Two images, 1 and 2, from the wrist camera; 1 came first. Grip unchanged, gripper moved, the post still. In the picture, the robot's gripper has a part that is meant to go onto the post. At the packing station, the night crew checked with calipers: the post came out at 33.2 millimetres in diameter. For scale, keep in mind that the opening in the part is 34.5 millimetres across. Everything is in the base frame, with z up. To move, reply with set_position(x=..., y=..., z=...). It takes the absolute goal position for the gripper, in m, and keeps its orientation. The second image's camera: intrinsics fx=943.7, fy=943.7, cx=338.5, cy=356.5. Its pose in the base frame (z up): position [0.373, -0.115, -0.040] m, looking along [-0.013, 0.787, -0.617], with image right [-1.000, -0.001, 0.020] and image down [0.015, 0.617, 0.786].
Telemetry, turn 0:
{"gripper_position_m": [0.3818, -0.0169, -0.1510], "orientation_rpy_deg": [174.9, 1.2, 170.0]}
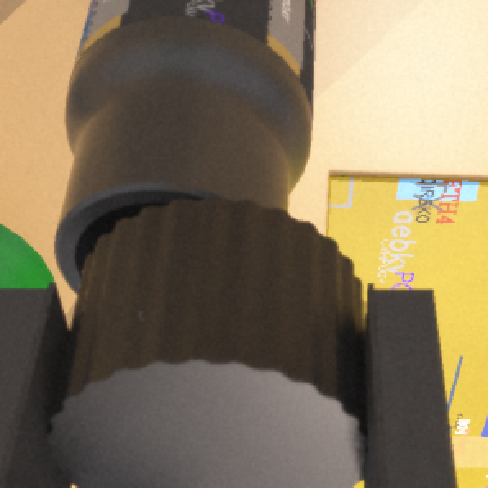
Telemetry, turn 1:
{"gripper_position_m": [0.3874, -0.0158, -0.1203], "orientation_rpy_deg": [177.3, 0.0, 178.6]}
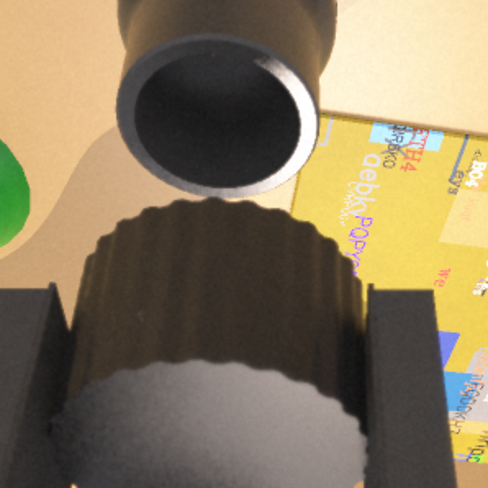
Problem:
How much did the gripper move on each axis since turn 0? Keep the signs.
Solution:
[0.0056, 0.0011, 0.0307]

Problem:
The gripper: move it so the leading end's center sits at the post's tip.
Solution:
set_position(x=0.3901, y=-0.0182, z=-0.1567)
